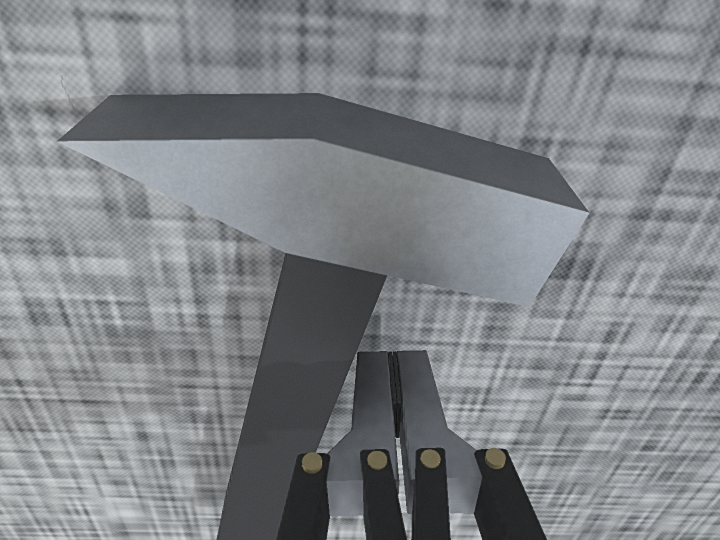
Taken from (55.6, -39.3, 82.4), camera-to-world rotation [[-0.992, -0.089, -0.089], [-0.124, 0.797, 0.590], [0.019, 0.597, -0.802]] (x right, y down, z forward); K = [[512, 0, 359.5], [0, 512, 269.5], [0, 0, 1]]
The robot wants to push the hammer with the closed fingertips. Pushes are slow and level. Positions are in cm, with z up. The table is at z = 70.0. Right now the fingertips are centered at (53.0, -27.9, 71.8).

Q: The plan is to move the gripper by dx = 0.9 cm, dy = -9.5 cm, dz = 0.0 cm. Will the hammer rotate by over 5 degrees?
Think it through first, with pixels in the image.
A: The push goes from (391, 369) to (427, 23).
In the image, it goes mostly up.
The center of mass is at (364, 216). Projected to the push's height, it's at (364, 226).
The push's line passes right of the center of mass.
Pushing up, right of the center of mass, turns it counterclockwise.
Answer: Yes
